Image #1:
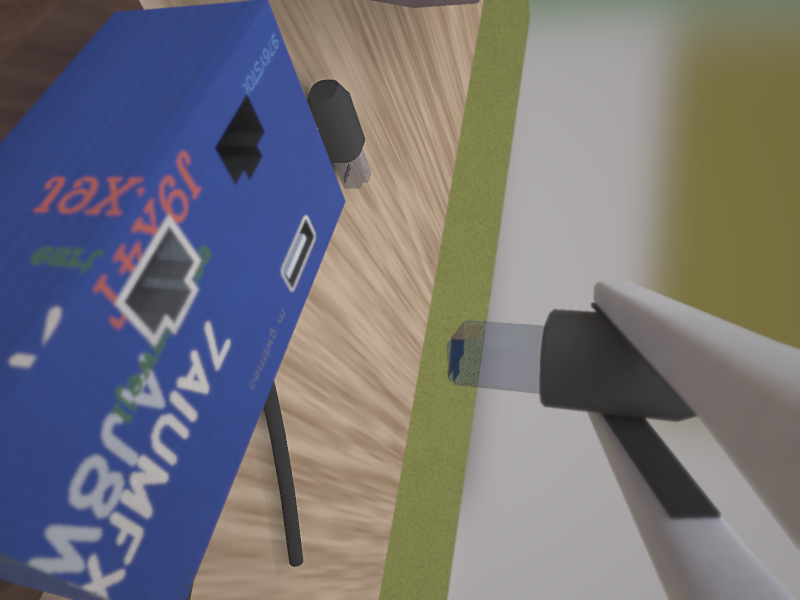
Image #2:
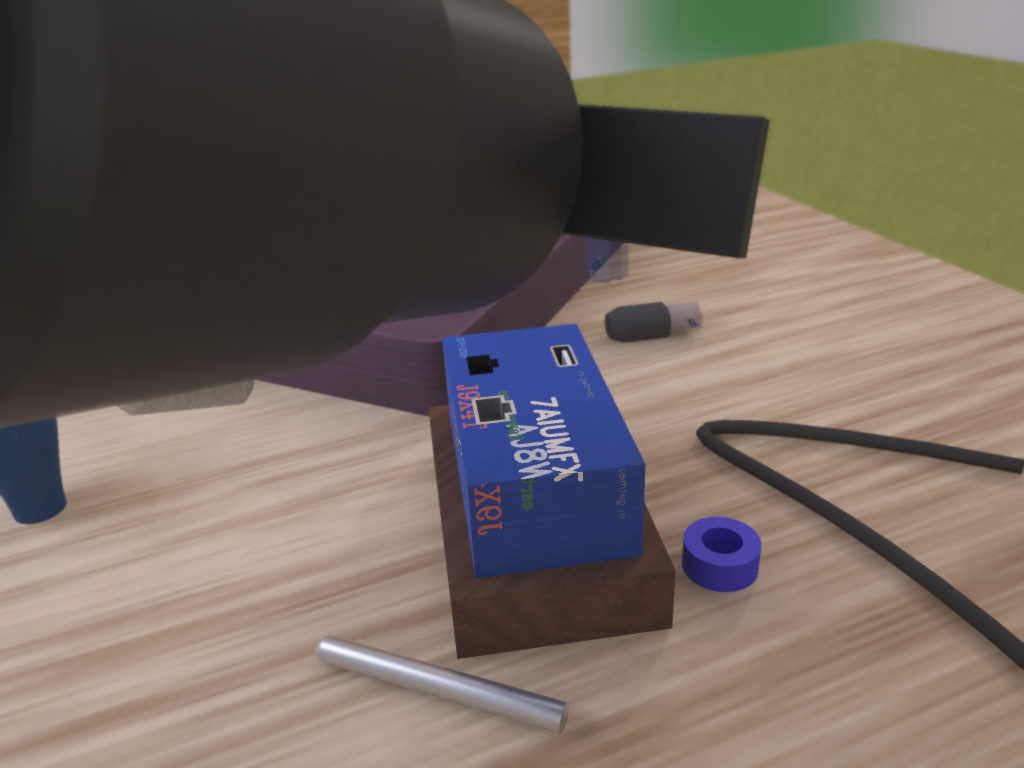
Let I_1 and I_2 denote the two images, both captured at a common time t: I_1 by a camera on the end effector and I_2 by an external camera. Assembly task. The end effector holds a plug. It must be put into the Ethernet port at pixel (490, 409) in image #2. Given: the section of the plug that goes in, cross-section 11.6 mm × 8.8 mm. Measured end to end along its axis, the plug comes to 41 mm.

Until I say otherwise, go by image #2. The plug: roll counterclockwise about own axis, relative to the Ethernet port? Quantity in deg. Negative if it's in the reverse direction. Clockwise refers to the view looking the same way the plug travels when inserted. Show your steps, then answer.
Across its tip, its midline runs from (592, 272) to (621, 277)
Matched to the Ethernet port, that would run from (591, 276) to (622, 273)
So it's rolled about 37° clockwise
Answer: -37
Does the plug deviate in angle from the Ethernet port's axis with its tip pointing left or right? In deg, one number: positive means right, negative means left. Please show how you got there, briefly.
Tip at (606, 275)
10 mm back along its center line: (606, 241)
If it were straight, that would be at (607, 240)
The difference has a component of 0.8 px left
At about 3.67 px/mm, that's 0.8 / 3.67 = 0.2 mm
Its rear end leans asin(0.2 / 10) = 1° that way, so its tip points right
Answer: 1
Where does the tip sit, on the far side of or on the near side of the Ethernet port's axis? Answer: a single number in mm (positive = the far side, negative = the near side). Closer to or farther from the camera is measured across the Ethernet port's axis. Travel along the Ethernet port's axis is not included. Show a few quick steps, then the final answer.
Image #2: tip at (606, 275), Ethernet port at (490, 409)
Image #1: tip at (456, 348), Ethernet port at (161, 280)
Let g be the gap along the axis, d the offset away from image #2's camera, and s the offset to the right in image #2
s ≈ 33.3 mm
In image #2 it looks 35.3 mm out along the axis: 0.86 g + 0.51 d - 0.04 s = 35.3
In image #1 it looks 8.0 mm across the axis (down is positive): -0.7 d + 0.71 s = 8.0
Solving: g = 29.3 mm, d = 22.3 mm
Answer: 22.3
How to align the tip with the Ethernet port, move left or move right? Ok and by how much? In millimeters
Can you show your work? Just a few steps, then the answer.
Tip at (606, 275), Ethernet port at (490, 409)
Gap along the axis ≈ 29.5 mm
Pushed straight in, it lands at (606, 367)
Its miss has a component of 116.6 px right
Scale that way ≈ 3.51 px/mm
Offset = 116.6 / 3.51 = 33.2 mm
Answer: 33.2 mm left
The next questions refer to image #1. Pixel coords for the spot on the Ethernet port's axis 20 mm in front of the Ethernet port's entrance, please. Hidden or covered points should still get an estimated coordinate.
(304, 290)
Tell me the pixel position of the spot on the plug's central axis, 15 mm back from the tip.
(546, 356)
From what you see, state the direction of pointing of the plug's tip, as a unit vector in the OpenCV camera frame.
[-0.94, -0.06, 0.33]
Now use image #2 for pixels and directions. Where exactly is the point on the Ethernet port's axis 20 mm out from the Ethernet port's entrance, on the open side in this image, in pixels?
(485, 344)
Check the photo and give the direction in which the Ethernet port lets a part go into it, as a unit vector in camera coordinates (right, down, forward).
[0.05, 0.87, 0.49]
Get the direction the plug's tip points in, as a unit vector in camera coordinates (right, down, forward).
[0.07, 0.87, 0.50]
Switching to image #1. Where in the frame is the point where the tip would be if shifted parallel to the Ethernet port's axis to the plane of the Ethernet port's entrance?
(299, 333)
